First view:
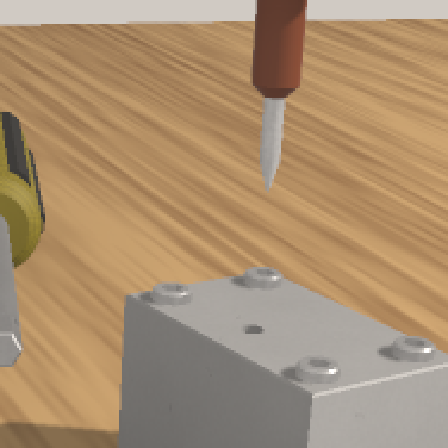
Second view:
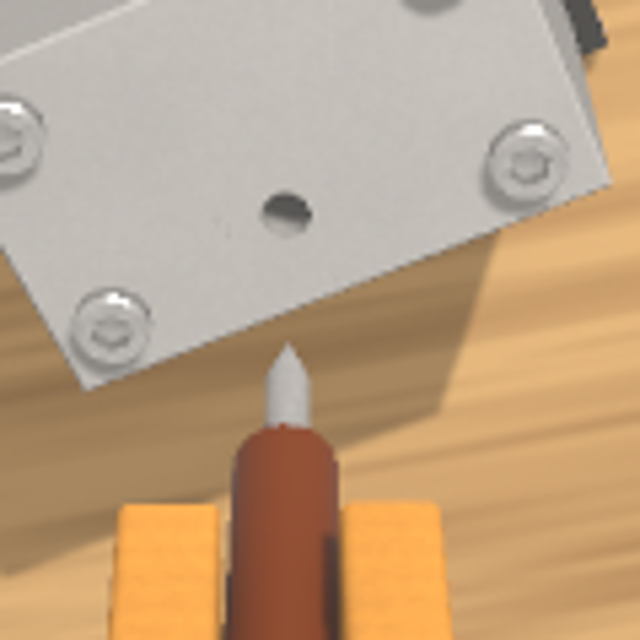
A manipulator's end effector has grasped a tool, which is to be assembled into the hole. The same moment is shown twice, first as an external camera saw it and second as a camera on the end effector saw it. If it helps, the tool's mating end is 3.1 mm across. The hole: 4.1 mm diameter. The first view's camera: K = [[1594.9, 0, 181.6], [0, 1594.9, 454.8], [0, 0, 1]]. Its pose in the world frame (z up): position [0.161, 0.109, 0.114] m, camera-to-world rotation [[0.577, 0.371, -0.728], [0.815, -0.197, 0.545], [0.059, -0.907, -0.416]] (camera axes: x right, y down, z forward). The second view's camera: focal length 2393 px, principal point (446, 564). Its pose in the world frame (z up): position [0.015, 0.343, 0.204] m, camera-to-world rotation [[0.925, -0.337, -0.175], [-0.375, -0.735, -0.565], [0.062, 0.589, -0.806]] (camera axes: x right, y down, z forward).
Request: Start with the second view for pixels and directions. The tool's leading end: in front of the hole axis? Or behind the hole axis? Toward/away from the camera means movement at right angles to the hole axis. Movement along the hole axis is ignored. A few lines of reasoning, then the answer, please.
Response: The second view: tip at (288, 347), hole at (285, 215)
The first view: tip at (267, 190), hole at (250, 329)
Let g be the gap along the axis, d the offset away from the second view's camera, and s the offset to the right in the second view
s ≈ 0.0 mm
In the second view it looks 9.7 mm out along the axis: 0.47 g + 0.88 d = 9.7
In the first view it looks 21.0 mm out along the axis: 0.94 g - 0.09 d - 0.33 s = 21.0
Solving: g = 22.3 mm, d = -0.9 mm
Answer: in front
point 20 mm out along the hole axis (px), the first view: (260, 205)
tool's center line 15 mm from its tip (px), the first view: (275, 91)
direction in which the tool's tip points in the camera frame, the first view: [-0.05, 0.92, 0.40]
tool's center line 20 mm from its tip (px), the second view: (285, 502)
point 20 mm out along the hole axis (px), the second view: (287, 341)
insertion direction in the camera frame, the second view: [-0.06, -0.59, 0.81]
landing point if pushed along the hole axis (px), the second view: (285, 206)
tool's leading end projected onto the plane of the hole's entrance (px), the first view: (255, 329)
